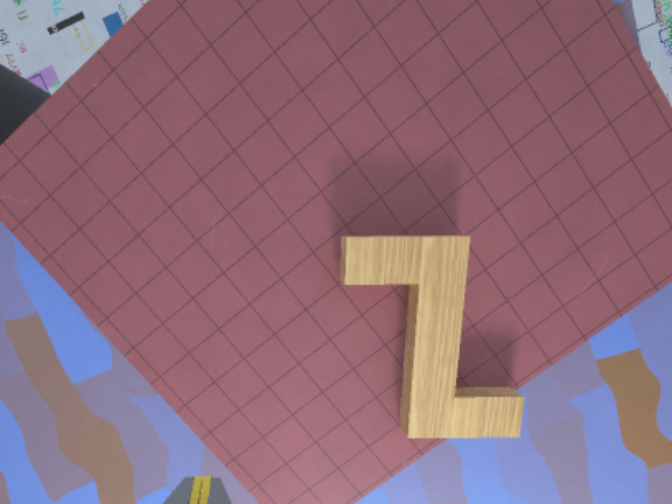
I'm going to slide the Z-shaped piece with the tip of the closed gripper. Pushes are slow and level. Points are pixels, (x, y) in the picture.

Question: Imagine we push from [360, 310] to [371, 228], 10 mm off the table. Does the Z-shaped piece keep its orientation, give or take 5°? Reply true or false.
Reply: false
